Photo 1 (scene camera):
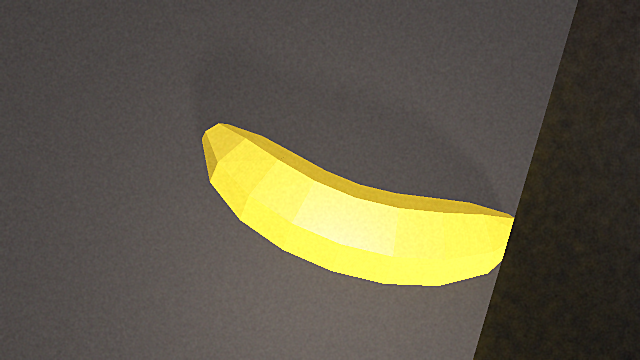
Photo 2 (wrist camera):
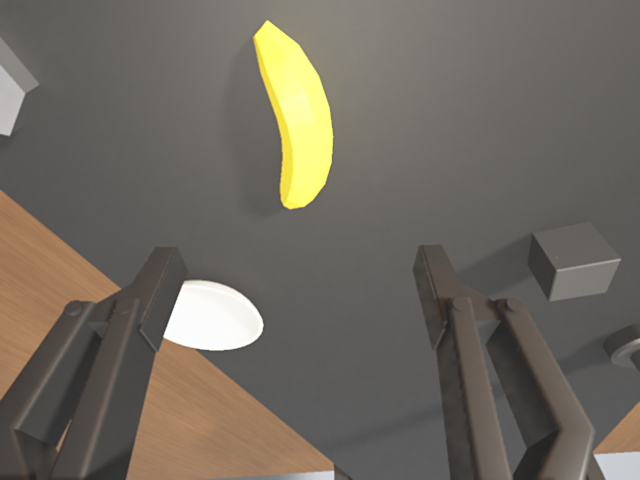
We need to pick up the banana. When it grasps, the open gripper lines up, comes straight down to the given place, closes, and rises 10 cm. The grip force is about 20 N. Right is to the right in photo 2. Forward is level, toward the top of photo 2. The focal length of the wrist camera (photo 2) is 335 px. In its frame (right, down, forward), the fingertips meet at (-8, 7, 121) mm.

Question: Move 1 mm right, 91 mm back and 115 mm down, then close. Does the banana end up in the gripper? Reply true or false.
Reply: false
